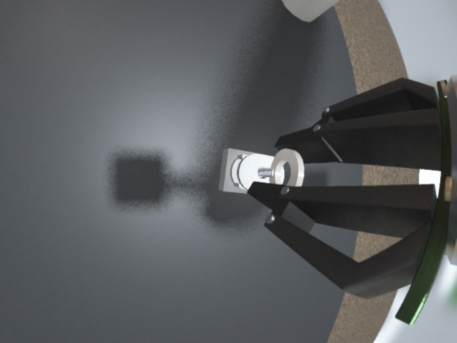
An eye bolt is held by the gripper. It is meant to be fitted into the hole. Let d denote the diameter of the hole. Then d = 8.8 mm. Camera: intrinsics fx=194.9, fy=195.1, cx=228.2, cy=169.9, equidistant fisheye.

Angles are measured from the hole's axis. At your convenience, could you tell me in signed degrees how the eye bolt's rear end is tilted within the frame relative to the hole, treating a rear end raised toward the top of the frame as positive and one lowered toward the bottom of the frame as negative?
-2°

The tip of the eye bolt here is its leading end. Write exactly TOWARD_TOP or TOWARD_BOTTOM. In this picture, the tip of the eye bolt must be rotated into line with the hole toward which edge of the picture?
TOWARD_BOTTOM

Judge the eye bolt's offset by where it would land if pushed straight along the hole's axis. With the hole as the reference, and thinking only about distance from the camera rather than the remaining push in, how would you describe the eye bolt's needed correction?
Further from the camera

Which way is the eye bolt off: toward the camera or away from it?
Toward the camera, 2.3 mm.

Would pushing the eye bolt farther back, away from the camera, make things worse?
No
